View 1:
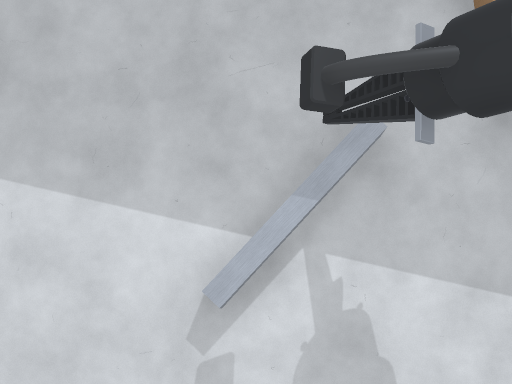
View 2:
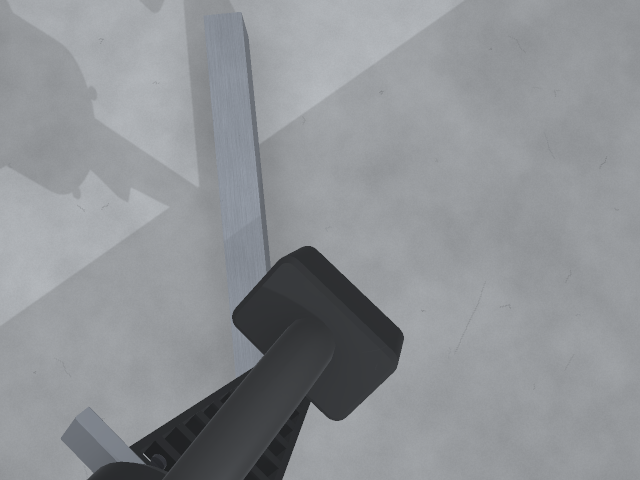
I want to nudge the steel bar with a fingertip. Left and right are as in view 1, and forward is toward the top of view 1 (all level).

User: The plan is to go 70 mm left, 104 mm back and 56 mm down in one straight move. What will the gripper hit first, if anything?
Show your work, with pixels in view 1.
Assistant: Path of the gripper's tip: (325, 116) to (248, 241)
Height above the table: 46 mm to -10 mm
After 63 mm, a finger hits the steel bar at (301, 183).
Answer: The steel bar
